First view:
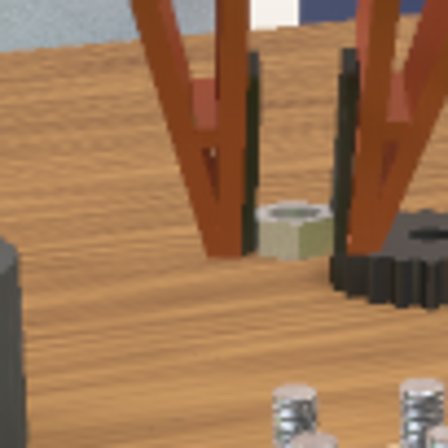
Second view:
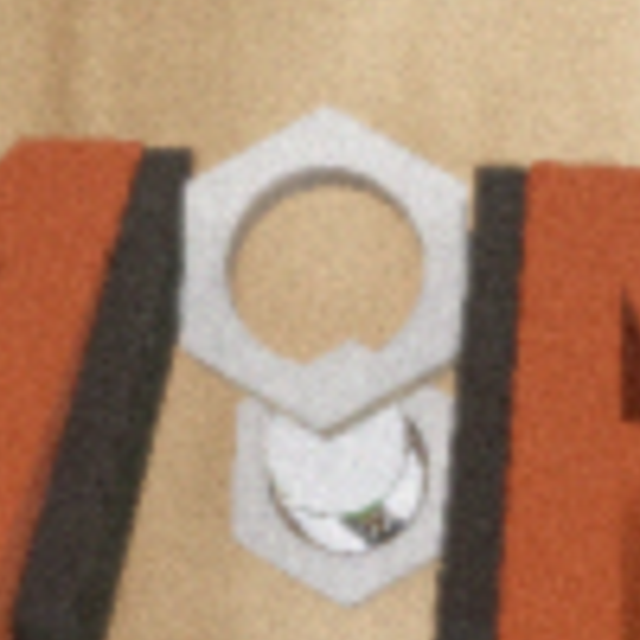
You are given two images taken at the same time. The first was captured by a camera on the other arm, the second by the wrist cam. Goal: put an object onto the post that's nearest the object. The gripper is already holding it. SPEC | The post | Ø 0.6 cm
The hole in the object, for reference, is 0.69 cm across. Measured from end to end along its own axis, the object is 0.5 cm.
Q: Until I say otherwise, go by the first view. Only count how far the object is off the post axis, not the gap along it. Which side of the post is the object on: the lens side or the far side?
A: the far side
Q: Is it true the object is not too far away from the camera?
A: No
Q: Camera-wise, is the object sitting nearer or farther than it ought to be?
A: farther
